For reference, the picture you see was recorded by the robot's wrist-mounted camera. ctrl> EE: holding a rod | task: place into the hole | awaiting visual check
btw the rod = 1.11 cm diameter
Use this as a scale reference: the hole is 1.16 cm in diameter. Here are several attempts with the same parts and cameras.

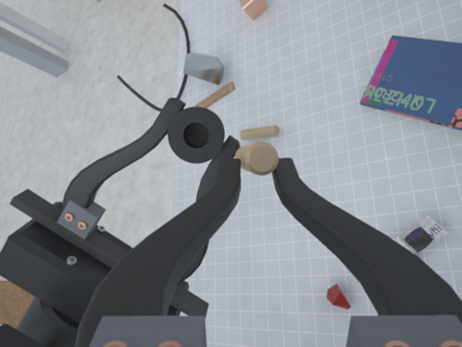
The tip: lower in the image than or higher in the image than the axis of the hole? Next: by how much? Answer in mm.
9.9 mm lower

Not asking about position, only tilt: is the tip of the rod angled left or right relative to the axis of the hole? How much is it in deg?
3° left

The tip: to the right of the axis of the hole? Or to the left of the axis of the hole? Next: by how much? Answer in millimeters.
22.6 mm right

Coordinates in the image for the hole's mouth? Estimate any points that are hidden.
[196, 135]

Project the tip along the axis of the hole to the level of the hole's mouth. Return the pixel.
[246, 157]

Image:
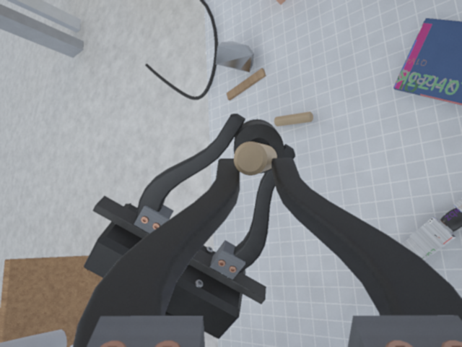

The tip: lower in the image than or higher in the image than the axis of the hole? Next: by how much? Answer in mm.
0.0 mm

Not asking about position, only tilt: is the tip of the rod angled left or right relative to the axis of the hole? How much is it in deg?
11° right

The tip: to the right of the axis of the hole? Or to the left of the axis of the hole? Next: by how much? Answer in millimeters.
1.5 mm right

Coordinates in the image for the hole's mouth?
[258, 149]

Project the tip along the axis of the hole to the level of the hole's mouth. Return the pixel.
[261, 149]

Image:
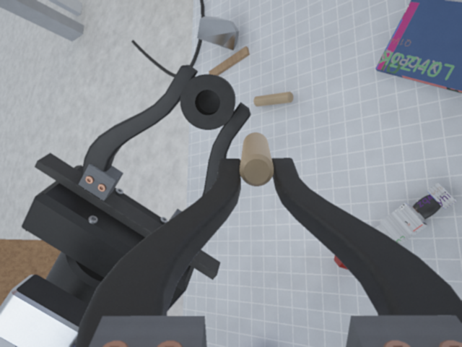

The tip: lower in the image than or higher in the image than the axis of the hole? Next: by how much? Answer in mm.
17.5 mm lower

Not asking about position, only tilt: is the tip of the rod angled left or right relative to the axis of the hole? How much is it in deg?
2° right

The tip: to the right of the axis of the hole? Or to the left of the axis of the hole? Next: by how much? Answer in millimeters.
21.9 mm right

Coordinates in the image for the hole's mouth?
[207, 102]

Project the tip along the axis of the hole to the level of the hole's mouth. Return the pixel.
[254, 140]

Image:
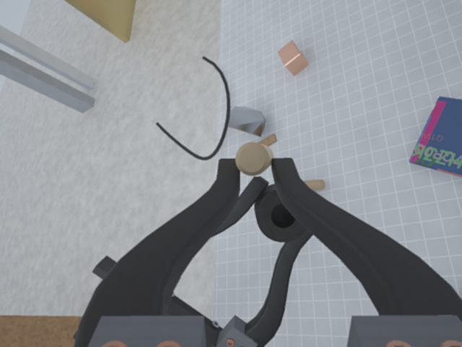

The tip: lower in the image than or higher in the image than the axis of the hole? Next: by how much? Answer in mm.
27.3 mm higher

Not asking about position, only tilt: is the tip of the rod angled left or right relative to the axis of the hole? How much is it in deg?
8° right

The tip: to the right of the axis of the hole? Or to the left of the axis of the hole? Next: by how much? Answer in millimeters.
10.5 mm left

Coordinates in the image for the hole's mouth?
[283, 215]

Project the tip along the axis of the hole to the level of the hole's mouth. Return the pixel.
[261, 156]
